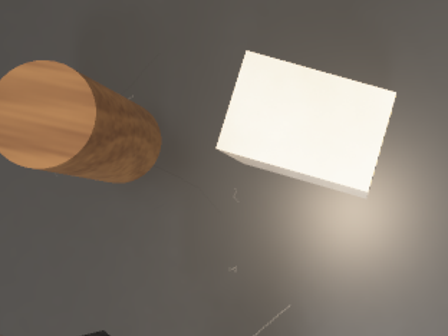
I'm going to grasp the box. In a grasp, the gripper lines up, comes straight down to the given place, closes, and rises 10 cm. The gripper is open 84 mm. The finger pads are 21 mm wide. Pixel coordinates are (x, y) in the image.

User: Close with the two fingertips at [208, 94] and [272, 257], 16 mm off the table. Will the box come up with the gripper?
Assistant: No.
